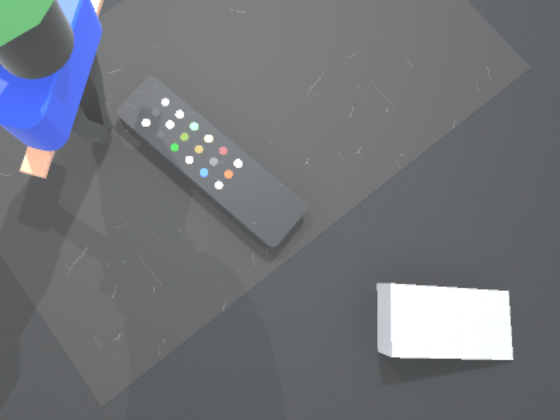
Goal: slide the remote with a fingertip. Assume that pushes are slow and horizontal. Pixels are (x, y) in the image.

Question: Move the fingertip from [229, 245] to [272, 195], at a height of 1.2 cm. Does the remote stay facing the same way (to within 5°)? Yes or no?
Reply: No
